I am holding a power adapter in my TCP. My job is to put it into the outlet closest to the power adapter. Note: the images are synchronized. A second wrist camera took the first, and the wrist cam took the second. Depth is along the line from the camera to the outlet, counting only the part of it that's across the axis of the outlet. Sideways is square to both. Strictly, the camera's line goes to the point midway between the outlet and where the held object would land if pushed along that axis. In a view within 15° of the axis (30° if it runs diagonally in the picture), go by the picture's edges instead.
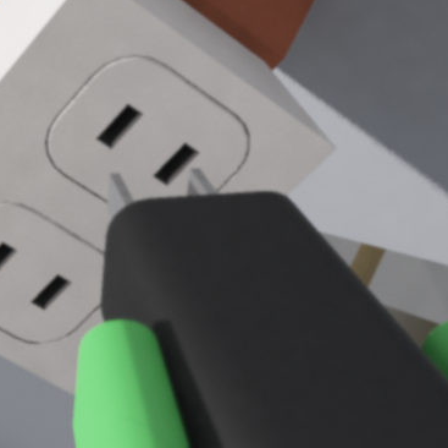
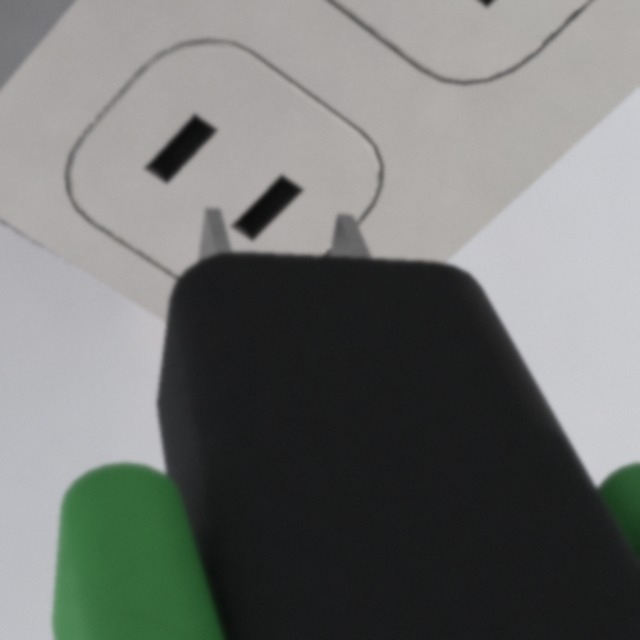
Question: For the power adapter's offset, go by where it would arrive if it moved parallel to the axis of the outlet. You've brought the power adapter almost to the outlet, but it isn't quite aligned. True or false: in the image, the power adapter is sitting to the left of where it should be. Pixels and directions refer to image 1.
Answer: True
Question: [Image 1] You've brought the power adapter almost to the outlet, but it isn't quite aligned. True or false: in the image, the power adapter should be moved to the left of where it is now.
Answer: False
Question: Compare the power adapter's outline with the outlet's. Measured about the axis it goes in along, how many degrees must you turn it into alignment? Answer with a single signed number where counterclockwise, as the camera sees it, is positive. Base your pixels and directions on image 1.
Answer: -36 degrees
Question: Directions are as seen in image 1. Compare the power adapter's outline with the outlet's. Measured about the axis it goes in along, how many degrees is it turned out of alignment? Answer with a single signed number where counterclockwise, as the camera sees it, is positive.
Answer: +36 degrees
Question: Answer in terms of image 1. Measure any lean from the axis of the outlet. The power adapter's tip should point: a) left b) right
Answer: b
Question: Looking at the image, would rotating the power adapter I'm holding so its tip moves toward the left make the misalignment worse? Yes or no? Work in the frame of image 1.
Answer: Yes
